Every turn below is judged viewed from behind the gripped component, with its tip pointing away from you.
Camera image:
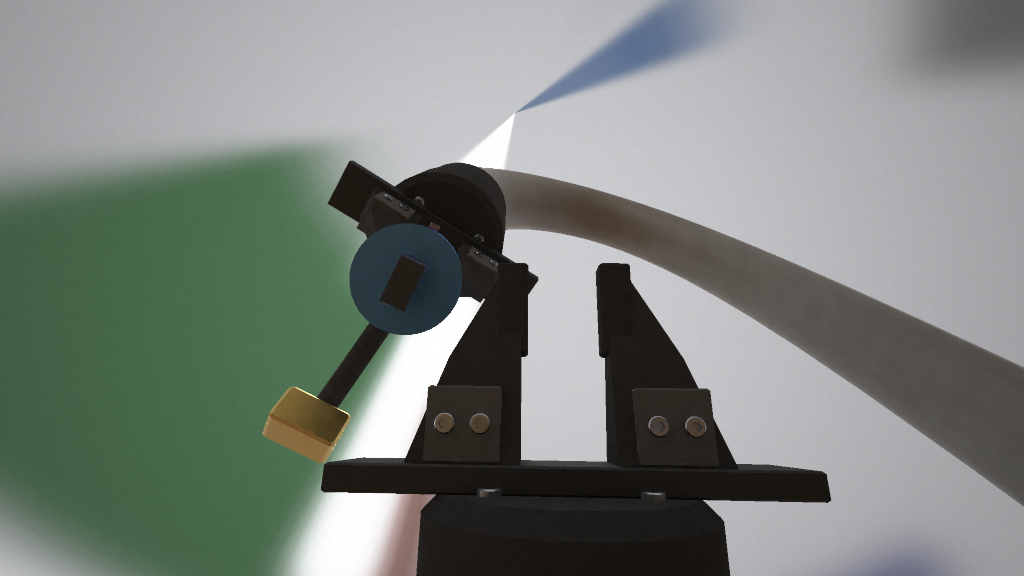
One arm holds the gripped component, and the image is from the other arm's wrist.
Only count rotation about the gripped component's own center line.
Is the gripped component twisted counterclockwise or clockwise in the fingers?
Clockwise
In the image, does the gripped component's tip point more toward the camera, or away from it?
Toward
